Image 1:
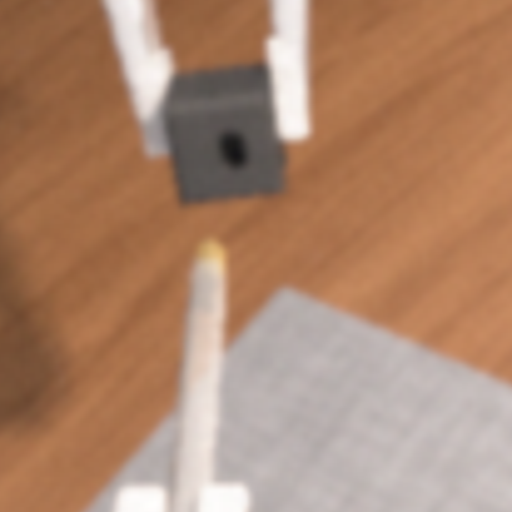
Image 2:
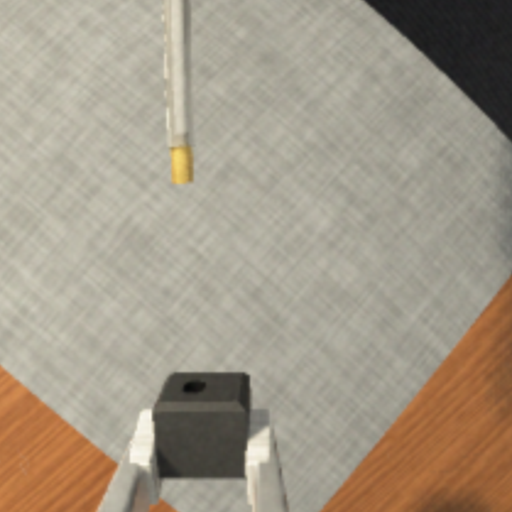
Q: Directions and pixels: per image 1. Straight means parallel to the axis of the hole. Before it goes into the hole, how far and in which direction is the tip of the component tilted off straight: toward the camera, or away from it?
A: 2° toward the camera
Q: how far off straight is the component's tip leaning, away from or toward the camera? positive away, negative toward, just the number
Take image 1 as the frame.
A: -2°
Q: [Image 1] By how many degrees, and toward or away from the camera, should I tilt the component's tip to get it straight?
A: 2 degrees, away from the camera.
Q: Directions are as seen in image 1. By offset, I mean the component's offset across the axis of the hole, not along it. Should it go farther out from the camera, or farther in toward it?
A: Farther out from the camera, 1.9 mm.
